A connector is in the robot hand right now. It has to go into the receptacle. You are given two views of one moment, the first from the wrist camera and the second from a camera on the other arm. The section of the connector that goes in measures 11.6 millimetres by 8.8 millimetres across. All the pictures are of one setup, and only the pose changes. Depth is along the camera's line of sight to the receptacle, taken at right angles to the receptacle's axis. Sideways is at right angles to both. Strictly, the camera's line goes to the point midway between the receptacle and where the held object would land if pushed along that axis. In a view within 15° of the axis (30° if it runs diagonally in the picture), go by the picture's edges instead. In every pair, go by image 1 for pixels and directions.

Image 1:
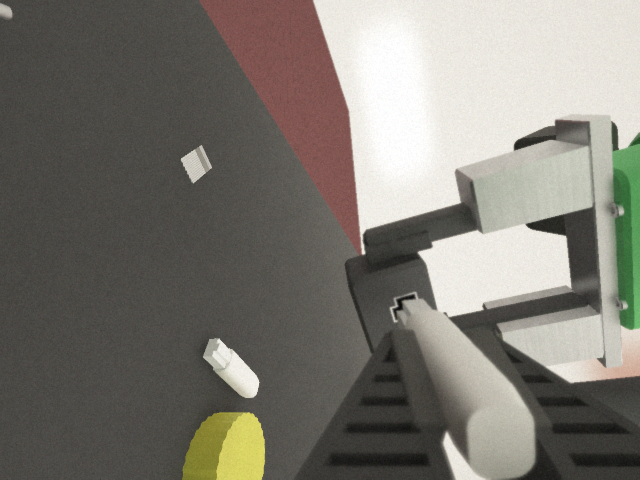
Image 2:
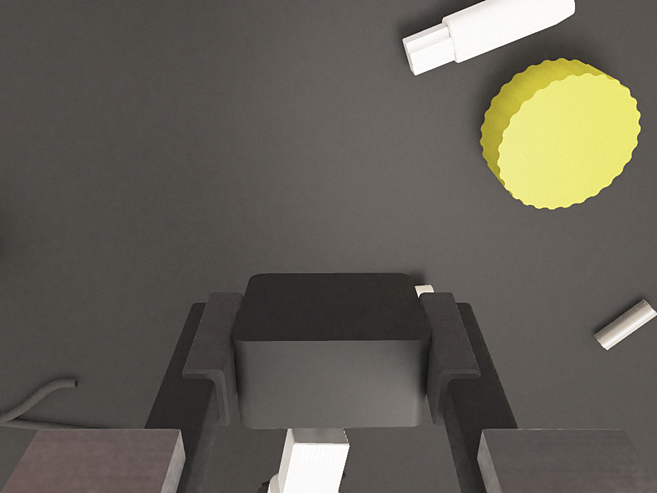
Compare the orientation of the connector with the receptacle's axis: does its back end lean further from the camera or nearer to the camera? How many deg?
11 degrees nearer
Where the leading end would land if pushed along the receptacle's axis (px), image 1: (407, 303)

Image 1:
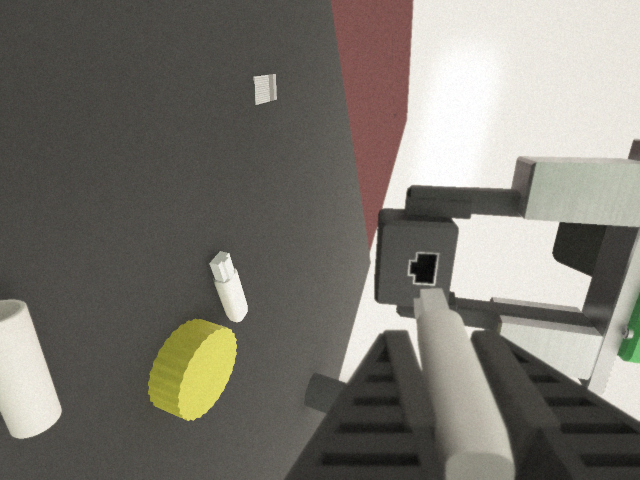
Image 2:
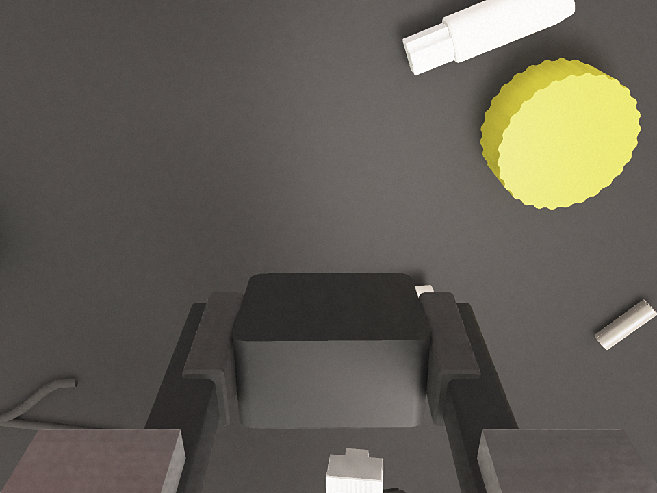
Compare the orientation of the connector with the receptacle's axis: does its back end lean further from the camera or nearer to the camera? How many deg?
1 degree further
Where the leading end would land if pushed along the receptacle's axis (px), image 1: (424, 280)

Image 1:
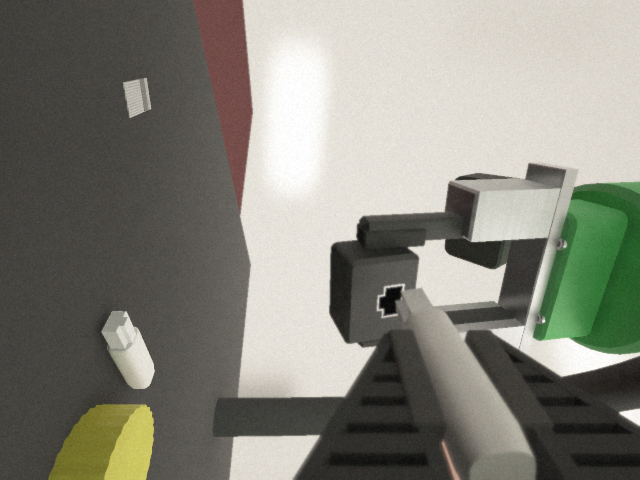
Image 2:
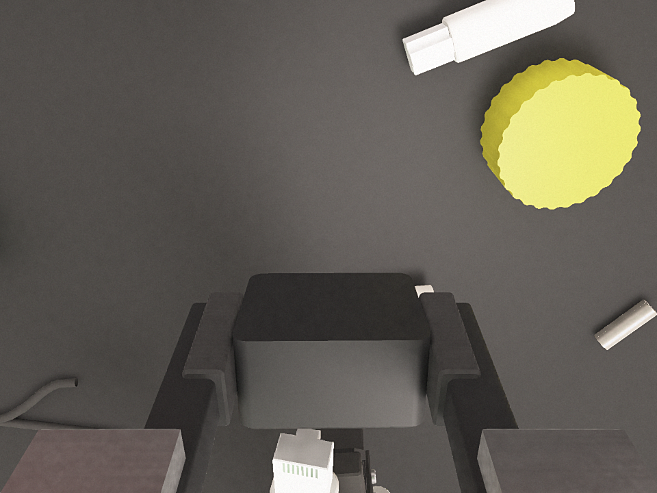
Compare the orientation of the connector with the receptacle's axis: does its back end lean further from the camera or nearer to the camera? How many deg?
12 degrees nearer
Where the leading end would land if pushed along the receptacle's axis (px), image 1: (394, 286)

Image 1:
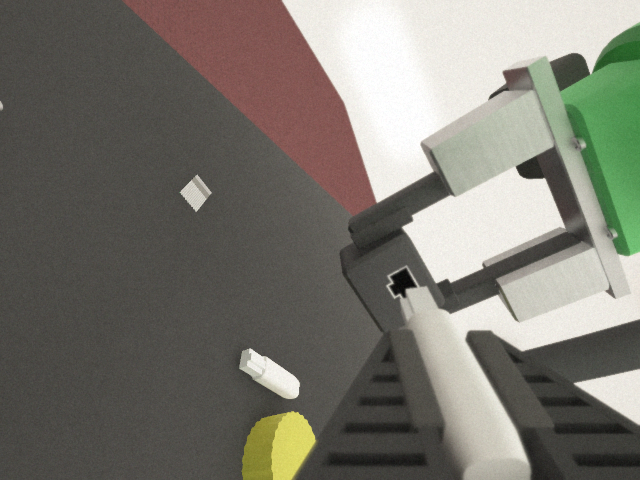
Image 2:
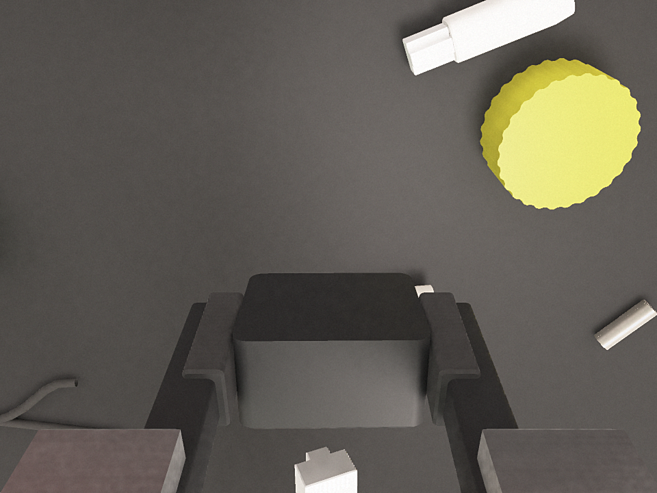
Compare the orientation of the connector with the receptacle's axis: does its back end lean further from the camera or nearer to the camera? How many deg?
0 degrees
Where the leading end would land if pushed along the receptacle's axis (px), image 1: (405, 280)

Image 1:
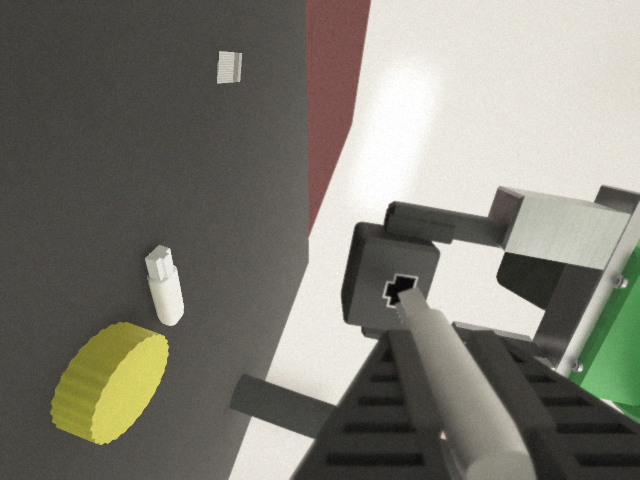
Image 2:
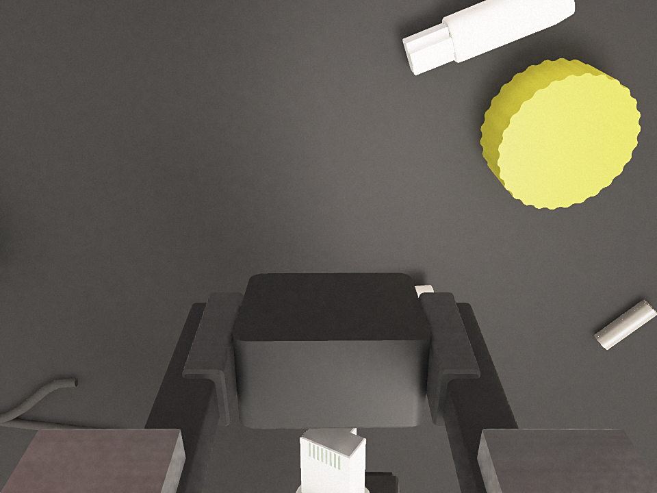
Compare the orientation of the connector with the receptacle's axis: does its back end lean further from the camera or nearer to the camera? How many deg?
0 degrees
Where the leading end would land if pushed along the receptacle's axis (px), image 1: (406, 292)
